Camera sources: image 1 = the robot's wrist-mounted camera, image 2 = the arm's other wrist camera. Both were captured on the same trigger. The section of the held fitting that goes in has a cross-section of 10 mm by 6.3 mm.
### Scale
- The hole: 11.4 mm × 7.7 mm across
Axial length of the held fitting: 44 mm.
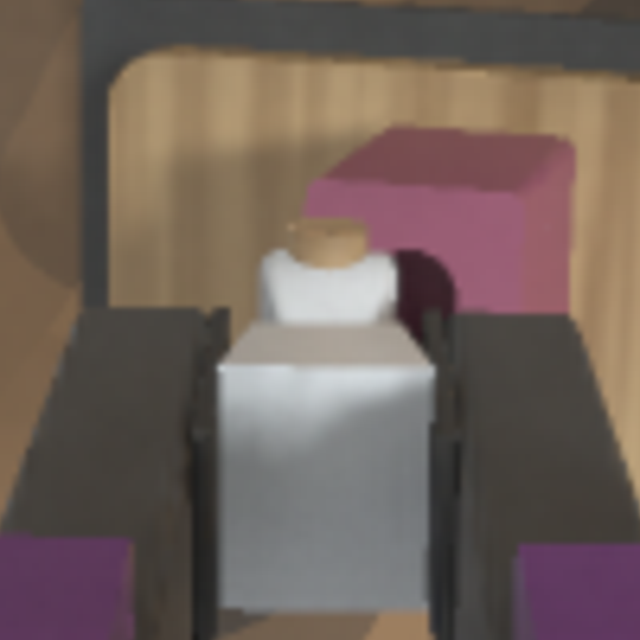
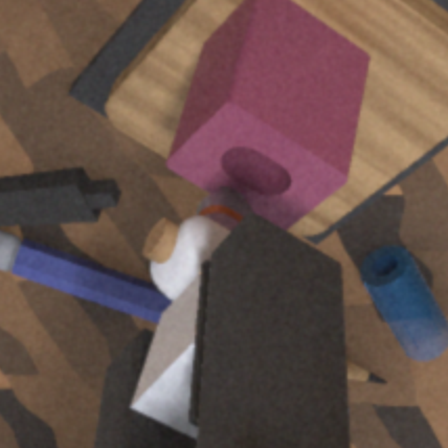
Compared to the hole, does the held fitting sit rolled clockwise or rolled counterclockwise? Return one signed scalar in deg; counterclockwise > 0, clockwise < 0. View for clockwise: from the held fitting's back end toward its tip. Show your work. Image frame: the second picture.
Across its tip, its midline runs from (216, 189) to (243, 204)
Matched to the hole, that would run from (216, 189) to (243, 204)
So it's rolled about 0°
So: 0
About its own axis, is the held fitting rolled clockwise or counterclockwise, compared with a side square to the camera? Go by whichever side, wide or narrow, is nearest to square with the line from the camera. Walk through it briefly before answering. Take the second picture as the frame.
Across its tip, its midline runs from (216, 189) to (243, 204)
Square to the camera, that would run from (213, 195) to (246, 198)
So it's rolled about 32° clockwise
So: Clockwise
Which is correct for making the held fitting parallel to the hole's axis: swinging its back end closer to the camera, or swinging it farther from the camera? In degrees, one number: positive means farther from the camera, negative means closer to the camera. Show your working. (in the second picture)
Tip at (230, 196)
10 mm back along its center line: (227, 238)
If it were straight, that would be at (217, 246)
The difference has a component of 9.3 px closer to the camera
At about 4.28 px/mm, that's 9.3 / 4.28 = 2.2 mm
Its back end leans asin(2.2 / 10) = 13° that way, so its tip points farther from the camera
So: 13
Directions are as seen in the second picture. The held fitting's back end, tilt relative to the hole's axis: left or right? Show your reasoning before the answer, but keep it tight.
Tip at (230, 196)
10 mm back along its center line: (227, 238)
If it were straight, that would be at (217, 246)
The difference has a component of 8.1 px right
At about 6.83 px/mm, that's 8.1 / 6.83 = 1.2 mm
Its back end leans asin(1.2 / 10) = 7° that way, so its tip points left
So: Right
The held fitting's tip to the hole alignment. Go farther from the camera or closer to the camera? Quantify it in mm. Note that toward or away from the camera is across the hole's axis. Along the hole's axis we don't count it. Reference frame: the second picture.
Closer, 6.3 mm
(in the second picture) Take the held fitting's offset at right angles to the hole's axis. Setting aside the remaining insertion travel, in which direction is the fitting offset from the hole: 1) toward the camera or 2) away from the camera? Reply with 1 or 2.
2
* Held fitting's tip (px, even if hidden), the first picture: (327, 312)
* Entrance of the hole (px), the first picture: (410, 316)
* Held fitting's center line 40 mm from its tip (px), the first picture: (325, 472)
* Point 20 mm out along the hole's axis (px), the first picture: (352, 381)
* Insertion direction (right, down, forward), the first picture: [0.15, -0.26, 0.95]
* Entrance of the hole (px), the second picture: (256, 171)
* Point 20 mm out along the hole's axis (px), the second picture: (230, 275)
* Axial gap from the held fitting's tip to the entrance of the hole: 0.5 mm
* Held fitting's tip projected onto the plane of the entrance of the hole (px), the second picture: (230, 194)
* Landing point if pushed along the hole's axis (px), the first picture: (328, 310)
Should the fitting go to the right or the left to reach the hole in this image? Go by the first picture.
The right
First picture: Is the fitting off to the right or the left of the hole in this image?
The left
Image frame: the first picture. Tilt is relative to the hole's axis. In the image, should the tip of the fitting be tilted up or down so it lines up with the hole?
down
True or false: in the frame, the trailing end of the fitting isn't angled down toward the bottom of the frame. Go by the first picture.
False
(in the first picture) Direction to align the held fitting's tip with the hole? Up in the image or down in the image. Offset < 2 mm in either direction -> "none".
none
